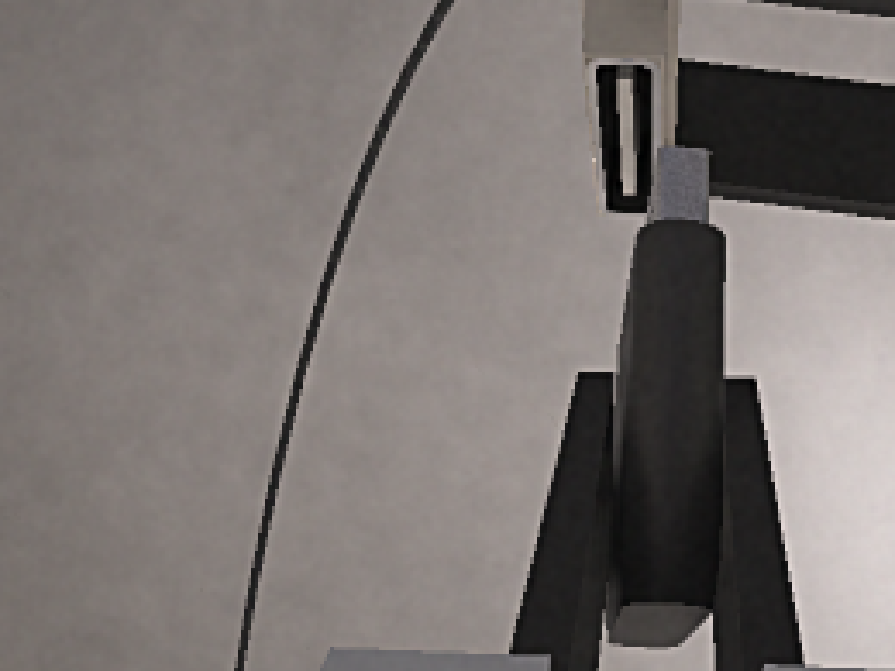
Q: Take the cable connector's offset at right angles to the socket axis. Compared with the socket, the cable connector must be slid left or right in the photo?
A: Left
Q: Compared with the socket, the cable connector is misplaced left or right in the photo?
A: Right
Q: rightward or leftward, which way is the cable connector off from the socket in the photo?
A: rightward
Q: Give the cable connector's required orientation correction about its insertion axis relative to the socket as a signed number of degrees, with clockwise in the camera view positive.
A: -5°
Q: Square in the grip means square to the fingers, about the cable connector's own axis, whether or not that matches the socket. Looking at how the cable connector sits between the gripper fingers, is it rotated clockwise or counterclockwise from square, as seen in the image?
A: Clockwise
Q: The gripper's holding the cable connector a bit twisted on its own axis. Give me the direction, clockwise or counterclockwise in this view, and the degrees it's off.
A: Clockwise, 5°
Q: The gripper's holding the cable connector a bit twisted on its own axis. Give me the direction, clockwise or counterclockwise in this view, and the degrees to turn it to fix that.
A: Counterclockwise, 5°
